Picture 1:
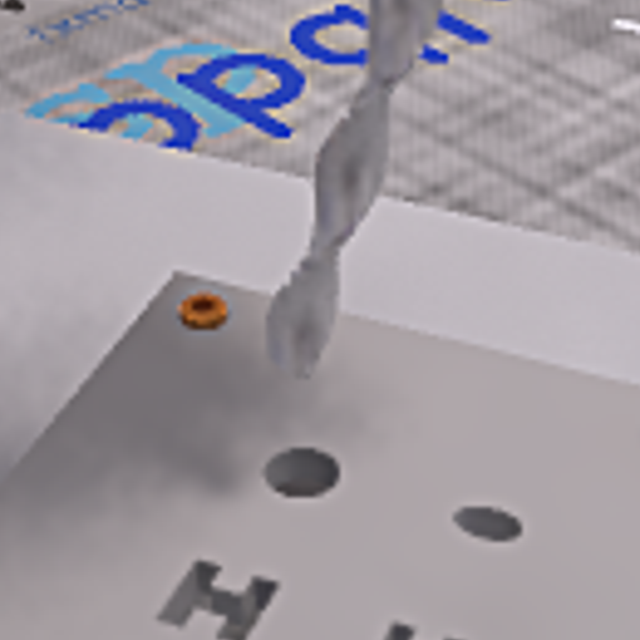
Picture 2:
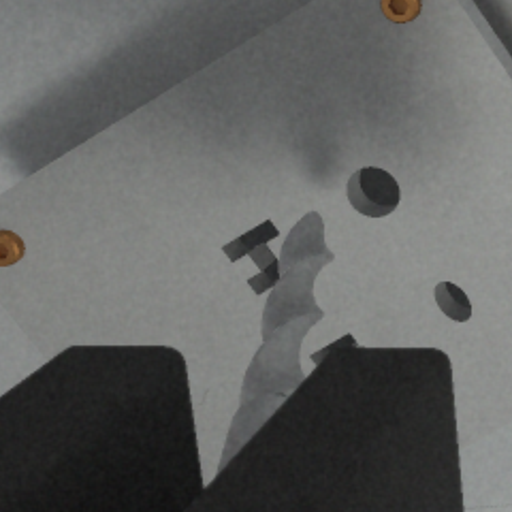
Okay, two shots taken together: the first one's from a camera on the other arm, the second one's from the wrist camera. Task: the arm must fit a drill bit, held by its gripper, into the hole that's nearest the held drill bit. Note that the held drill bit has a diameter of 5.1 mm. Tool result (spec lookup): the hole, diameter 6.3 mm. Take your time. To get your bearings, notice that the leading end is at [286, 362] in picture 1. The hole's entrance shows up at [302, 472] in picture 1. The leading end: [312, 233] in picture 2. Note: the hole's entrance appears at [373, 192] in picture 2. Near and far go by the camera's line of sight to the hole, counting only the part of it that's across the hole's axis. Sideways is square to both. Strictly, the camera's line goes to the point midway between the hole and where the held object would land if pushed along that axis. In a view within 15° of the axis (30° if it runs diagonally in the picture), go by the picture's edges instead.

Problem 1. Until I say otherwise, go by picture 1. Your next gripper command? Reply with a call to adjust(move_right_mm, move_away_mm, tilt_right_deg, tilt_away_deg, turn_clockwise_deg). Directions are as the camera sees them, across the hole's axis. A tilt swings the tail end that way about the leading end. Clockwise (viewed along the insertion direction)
adjust(1.1, 0.8, -18, -11, 0)
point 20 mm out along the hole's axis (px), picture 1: [298, 271]
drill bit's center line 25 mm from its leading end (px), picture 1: [386, 61]
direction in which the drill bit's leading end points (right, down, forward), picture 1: [-0.31, 0.82, 0.48]
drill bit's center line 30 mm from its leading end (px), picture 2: [279, 376]
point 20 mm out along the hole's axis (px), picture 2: [288, 264]
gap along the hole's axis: 12 mm
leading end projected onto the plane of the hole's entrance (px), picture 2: [361, 192]
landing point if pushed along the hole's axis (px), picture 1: [288, 479]

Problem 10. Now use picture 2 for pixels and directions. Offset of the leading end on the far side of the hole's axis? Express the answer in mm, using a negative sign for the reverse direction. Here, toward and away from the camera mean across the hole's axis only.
+1
